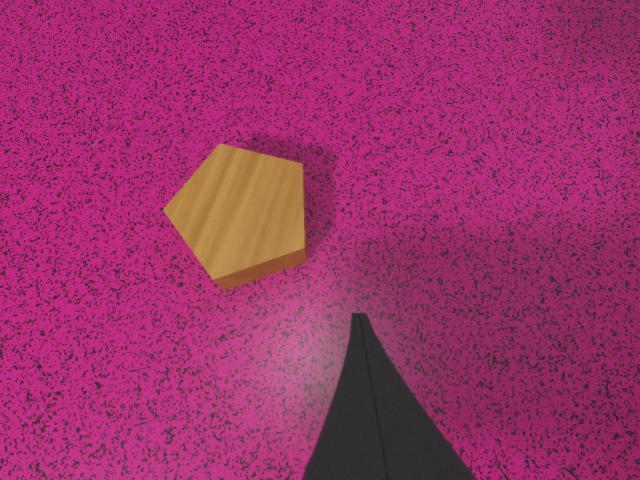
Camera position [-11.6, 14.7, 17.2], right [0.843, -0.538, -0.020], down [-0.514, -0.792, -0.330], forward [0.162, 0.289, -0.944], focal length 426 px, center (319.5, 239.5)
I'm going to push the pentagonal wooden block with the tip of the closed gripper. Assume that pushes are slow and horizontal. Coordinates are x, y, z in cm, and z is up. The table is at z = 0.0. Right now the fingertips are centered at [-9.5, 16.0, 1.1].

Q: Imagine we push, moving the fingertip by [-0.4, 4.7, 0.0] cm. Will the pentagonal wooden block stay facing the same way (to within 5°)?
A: No.
